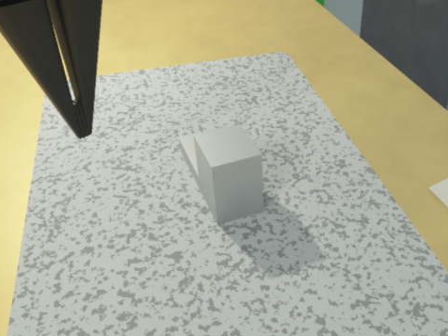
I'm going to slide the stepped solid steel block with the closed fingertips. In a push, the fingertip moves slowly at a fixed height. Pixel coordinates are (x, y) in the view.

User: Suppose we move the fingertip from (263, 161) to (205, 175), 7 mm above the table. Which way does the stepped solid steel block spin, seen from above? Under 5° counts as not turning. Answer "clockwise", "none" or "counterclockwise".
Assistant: counterclockwise
